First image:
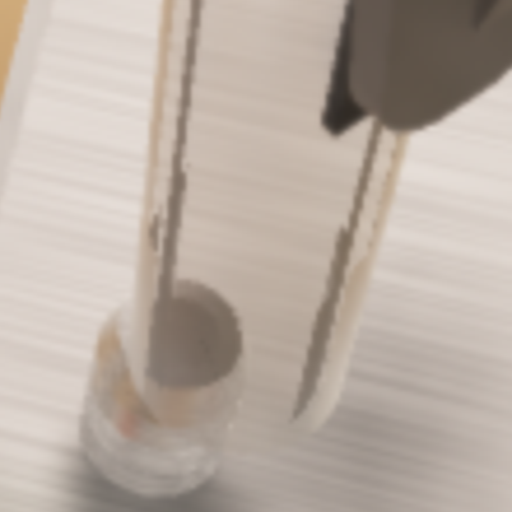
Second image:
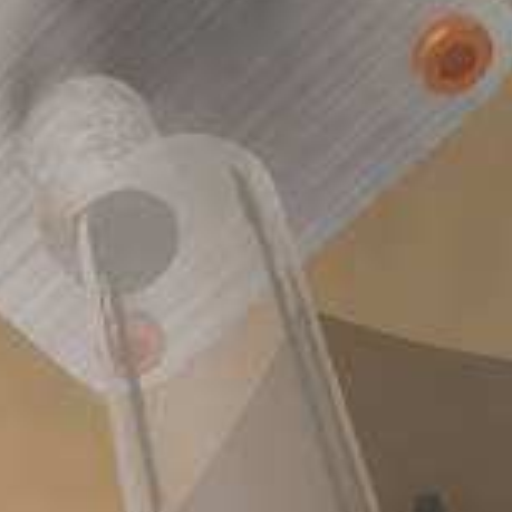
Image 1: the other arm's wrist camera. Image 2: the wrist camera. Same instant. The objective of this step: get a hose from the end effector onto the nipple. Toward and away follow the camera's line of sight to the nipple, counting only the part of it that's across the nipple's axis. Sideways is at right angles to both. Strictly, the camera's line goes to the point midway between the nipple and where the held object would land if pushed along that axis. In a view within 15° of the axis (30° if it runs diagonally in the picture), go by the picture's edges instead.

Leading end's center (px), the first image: [234, 358]
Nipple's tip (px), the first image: [180, 332]
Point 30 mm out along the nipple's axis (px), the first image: [252, 92]
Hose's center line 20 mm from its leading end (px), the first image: [263, 200]
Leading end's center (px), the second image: [177, 225]
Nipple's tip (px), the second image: [122, 243]
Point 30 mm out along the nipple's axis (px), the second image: [209, 490]
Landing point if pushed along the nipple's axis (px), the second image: [174, 219]
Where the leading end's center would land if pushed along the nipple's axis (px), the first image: [232, 365]
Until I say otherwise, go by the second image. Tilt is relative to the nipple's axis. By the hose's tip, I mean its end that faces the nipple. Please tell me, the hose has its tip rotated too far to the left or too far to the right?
Too far to the right.
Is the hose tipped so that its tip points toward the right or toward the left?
Its tip points toward the right.
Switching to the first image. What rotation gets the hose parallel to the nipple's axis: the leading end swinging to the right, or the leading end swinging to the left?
Left
